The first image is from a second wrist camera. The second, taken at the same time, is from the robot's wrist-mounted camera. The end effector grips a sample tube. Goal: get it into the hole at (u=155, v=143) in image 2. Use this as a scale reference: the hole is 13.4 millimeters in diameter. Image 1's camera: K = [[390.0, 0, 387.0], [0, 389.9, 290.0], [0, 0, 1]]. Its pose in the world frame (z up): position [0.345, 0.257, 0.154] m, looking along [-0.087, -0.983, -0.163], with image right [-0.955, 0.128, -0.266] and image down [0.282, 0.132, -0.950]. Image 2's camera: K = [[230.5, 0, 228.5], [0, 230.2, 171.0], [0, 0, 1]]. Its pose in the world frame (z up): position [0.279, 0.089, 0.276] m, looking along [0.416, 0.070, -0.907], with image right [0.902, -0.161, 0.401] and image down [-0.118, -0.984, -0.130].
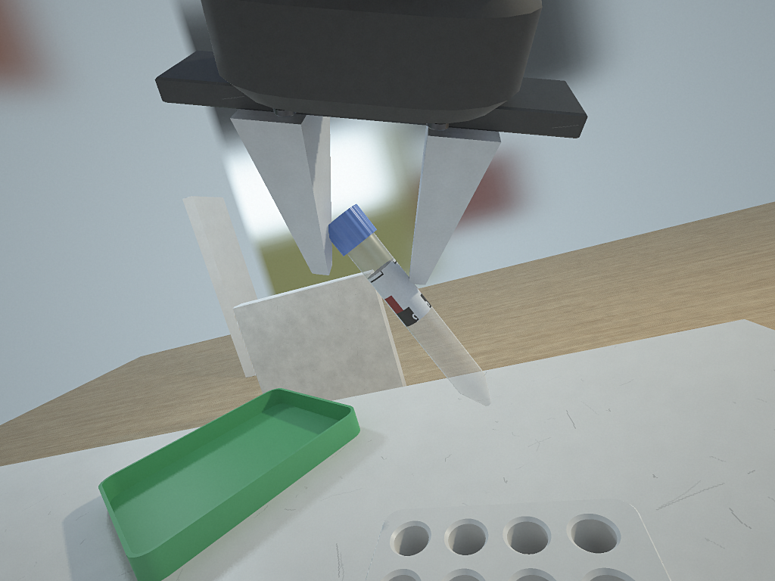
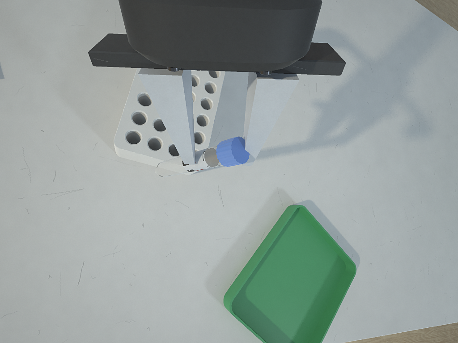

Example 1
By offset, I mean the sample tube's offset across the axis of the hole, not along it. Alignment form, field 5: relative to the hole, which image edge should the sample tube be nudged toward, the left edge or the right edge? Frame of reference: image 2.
Right edge
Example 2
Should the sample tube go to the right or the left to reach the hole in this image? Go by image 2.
The right
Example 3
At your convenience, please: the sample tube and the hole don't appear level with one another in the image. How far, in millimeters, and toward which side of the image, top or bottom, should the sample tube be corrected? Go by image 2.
Toward the top, 32.2 mm
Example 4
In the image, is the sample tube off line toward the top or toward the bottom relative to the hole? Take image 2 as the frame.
Toward the bottom
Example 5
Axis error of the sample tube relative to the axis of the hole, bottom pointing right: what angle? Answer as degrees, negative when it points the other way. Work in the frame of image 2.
-23
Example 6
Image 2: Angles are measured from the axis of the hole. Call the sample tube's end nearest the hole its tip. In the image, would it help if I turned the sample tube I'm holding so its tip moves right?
Yes
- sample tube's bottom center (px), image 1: [488, 403]
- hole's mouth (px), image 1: [526, 534]
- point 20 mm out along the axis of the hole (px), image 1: [513, 482]
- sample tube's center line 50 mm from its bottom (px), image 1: [412, 309]
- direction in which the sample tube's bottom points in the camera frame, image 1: [0.62, 0.77, 0.15]
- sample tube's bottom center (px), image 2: [156, 171]
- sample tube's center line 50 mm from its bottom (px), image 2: [192, 162]
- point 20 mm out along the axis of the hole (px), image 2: [157, 138]
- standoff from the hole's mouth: 0.0320 m
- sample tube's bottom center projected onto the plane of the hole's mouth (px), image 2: [152, 175]
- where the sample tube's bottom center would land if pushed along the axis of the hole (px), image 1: [505, 472]
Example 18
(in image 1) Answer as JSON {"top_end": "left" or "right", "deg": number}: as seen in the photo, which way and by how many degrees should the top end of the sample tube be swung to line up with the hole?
{"top_end": "right", "deg": 22}
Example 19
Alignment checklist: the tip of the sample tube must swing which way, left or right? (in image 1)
left
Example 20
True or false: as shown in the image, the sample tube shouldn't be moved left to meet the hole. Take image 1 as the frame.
True
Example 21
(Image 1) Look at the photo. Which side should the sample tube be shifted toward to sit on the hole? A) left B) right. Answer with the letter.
B
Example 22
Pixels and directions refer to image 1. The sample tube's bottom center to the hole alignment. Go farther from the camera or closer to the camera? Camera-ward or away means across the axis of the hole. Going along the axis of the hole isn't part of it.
closer
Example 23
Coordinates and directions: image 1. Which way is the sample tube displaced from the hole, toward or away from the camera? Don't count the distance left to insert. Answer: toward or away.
away
